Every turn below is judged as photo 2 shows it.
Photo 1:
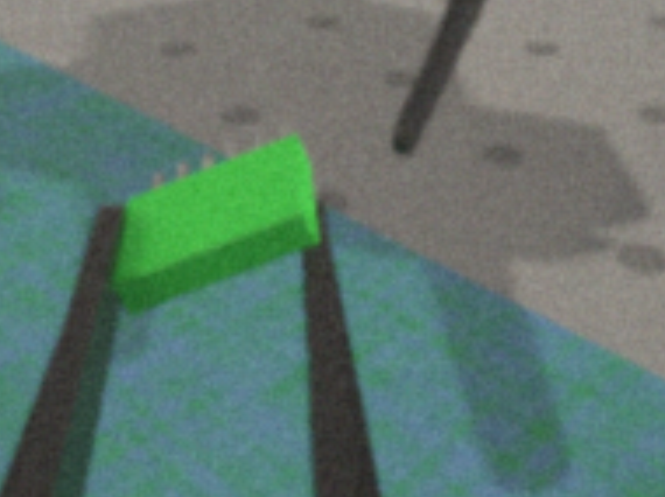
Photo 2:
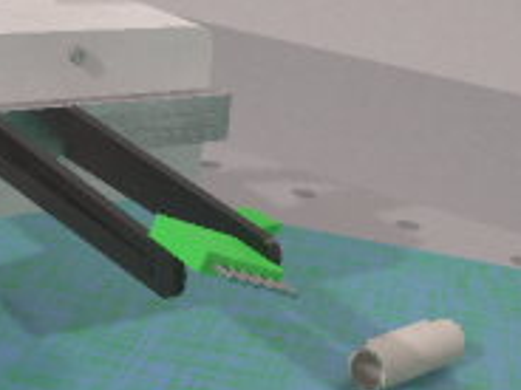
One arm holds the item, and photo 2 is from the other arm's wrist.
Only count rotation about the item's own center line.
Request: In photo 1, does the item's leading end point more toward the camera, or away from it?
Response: Away
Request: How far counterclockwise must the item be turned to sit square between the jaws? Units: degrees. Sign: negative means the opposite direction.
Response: 21
